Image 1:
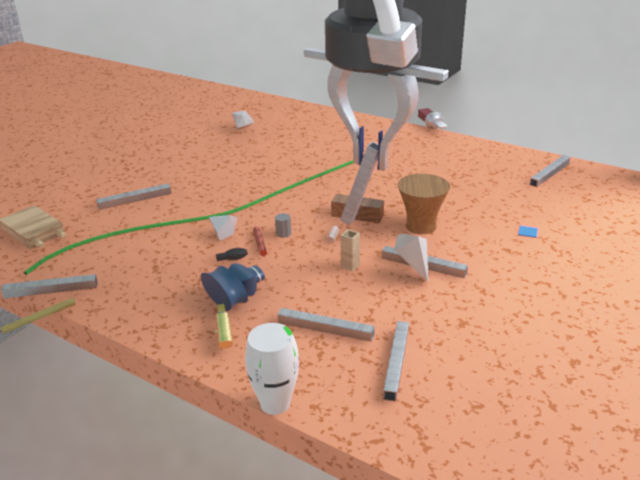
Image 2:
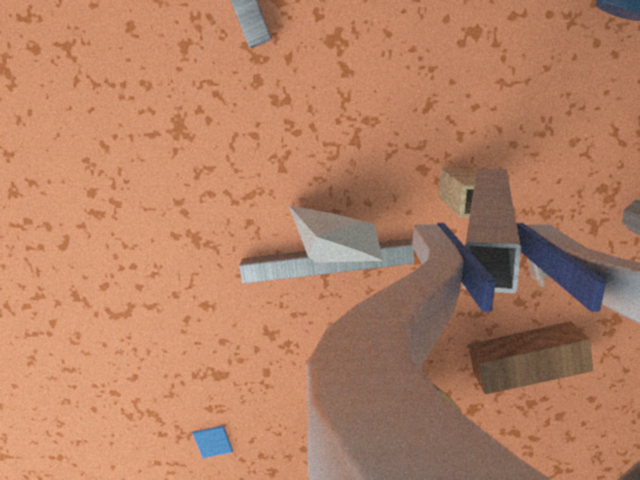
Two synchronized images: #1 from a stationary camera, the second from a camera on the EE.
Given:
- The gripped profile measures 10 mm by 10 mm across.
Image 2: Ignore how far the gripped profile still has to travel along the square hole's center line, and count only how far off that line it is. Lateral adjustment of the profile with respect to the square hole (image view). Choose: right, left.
Right
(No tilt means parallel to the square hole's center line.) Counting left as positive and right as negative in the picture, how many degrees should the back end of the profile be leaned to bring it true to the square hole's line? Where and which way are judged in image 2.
-19°
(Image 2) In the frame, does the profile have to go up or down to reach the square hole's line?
It has to go down in the frame.
